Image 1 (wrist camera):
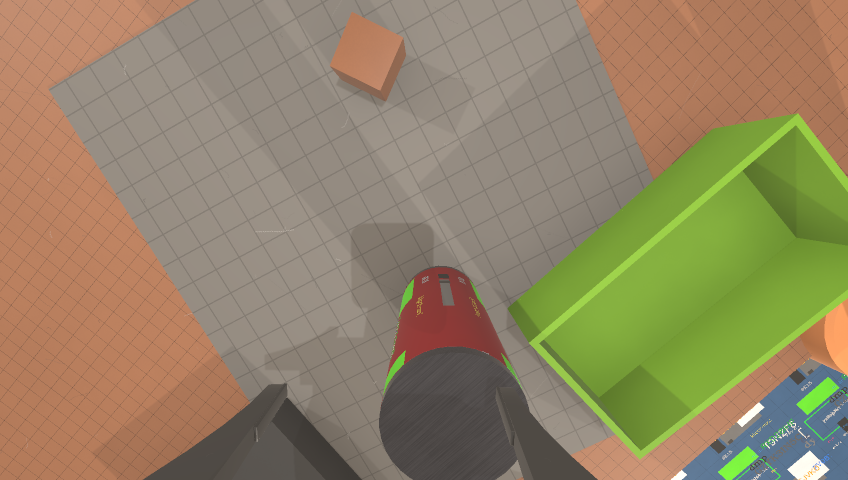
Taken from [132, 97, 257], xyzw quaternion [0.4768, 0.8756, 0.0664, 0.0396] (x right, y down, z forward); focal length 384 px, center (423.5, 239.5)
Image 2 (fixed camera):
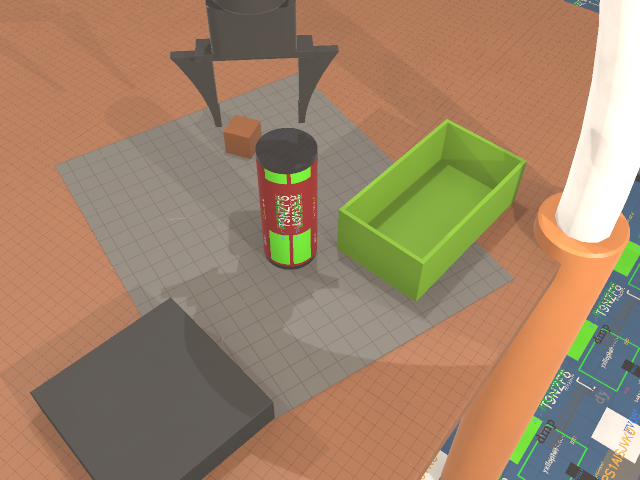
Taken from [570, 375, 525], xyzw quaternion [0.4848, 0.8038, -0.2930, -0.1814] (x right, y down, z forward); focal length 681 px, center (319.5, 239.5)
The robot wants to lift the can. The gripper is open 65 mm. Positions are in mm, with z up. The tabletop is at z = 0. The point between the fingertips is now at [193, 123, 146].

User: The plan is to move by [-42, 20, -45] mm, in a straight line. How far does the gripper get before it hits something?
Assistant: All the way

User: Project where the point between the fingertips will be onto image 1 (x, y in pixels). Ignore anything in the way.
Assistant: [494, 278]

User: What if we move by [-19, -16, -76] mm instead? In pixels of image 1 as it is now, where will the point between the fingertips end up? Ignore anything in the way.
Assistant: [398, 262]

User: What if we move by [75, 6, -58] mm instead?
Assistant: [331, 451]

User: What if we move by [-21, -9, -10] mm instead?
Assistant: [405, 312]

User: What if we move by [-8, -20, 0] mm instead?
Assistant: [350, 337]
